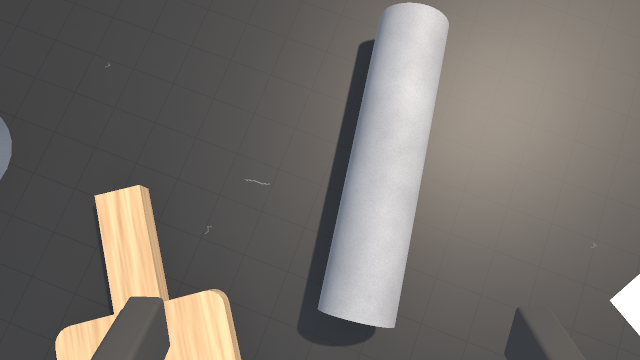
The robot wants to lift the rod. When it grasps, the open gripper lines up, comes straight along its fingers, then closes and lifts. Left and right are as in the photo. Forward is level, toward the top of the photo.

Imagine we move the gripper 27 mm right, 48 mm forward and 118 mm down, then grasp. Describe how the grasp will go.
It's held firmly, and lifts cleanly.

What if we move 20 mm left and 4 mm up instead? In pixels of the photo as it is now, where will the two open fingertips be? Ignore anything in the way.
(84, 324) and (438, 333)
